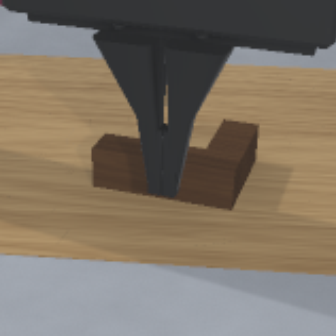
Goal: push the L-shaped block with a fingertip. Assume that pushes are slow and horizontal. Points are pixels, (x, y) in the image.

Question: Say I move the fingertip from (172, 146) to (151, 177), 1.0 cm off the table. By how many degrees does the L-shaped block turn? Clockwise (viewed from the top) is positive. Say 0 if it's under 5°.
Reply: -23
